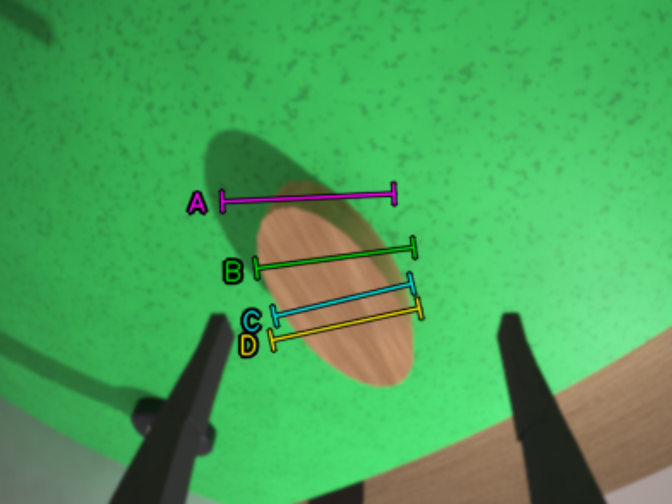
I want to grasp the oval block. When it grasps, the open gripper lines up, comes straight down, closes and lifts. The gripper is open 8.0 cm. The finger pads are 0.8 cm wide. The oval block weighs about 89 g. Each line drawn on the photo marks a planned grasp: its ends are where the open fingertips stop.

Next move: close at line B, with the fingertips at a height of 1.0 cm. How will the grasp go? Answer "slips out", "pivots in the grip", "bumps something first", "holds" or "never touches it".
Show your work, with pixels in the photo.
Open fingertips: (256, 268) and (413, 247)
Way in: clear.
The fingers overlap it by 1.4 cm from their tips.
Width at the pads: 5.4 cm
Once gripped, the pads press on it about 10° from head-on.
Weight: about 89 g
Center of mass: (345, 299), 2.7 cm horizontally from the middle of where it's gripped
The pads can hold that.
Answer: holds
